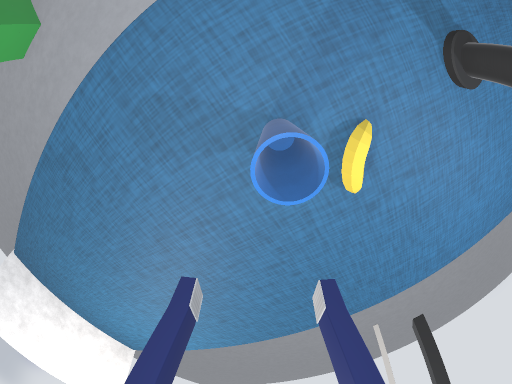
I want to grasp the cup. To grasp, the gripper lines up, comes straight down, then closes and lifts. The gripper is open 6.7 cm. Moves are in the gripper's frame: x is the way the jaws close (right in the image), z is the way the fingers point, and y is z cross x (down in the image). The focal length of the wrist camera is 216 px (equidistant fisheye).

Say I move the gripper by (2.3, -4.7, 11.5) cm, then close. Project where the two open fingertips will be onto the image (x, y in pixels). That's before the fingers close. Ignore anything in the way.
(248, 146) and (321, 148)

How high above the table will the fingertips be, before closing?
6.3 cm

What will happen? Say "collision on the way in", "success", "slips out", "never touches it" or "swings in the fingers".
success

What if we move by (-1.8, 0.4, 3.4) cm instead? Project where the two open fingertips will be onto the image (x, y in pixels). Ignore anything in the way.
(187, 250) and (281, 254)

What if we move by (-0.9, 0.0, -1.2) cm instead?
(181, 303) and (302, 308)

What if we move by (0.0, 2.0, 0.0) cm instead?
(206, 304) and (309, 306)
